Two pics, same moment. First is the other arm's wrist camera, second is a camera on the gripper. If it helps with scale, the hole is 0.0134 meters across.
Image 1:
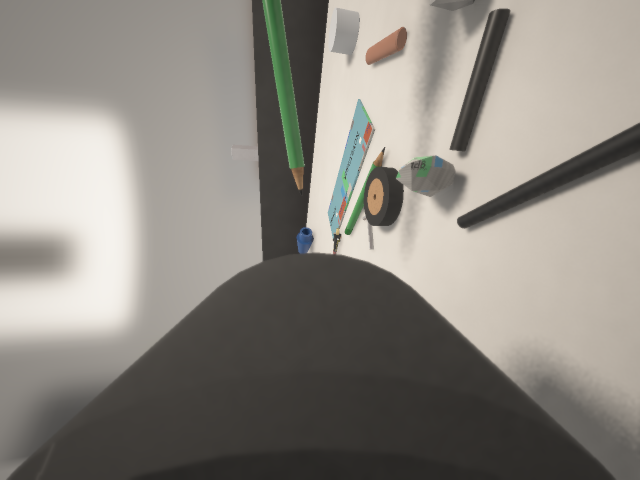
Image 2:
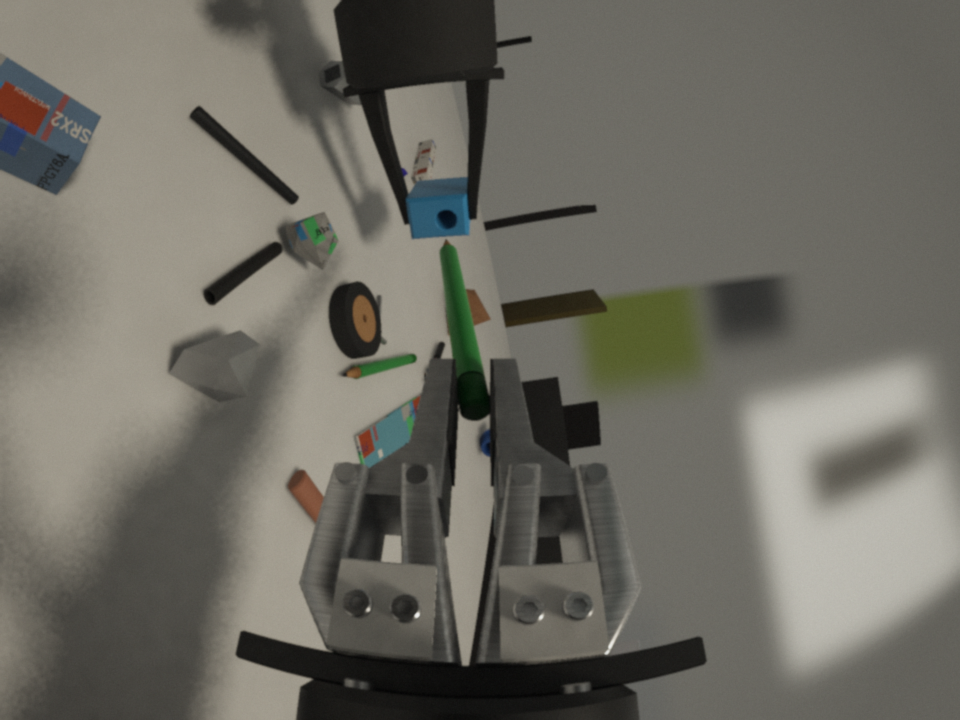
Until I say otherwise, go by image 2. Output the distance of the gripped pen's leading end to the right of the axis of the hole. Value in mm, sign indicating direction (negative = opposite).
2.5

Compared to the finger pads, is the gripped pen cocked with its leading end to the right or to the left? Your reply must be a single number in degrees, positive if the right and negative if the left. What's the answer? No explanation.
-8

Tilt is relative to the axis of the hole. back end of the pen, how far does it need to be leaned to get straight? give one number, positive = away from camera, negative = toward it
+2°

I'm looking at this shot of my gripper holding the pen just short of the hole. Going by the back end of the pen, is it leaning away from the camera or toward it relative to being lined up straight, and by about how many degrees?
Toward the camera, 2°

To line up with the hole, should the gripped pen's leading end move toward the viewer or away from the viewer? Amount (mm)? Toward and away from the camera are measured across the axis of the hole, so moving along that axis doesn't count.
5.2 mm away

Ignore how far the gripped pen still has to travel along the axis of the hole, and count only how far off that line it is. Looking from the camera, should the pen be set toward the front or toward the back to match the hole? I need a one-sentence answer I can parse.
It should be set toward the back.

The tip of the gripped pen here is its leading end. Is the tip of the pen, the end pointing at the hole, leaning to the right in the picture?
No
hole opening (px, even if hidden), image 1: (308, 260)
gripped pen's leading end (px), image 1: (301, 196)
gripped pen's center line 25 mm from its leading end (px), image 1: (295, 153)
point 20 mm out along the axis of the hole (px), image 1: (308, 233)
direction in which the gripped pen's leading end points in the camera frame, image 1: [0.13, 0.94, 0.33]
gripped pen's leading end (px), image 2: (446, 239)
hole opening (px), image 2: (446, 219)
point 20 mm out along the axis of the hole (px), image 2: (443, 230)
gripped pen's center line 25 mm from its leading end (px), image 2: (449, 259)
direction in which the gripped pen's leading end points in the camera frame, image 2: [-0.13, -0.64, 0.76]
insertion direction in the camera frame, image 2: [0.01, -0.64, 0.76]
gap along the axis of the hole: 45.3 mm
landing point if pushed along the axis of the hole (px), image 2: (451, 213)
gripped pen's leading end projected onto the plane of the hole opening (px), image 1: (302, 262)

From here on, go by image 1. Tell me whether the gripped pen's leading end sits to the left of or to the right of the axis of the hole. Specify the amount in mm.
4.1 mm left

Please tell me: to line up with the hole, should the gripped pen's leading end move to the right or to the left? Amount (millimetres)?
4.1 mm right
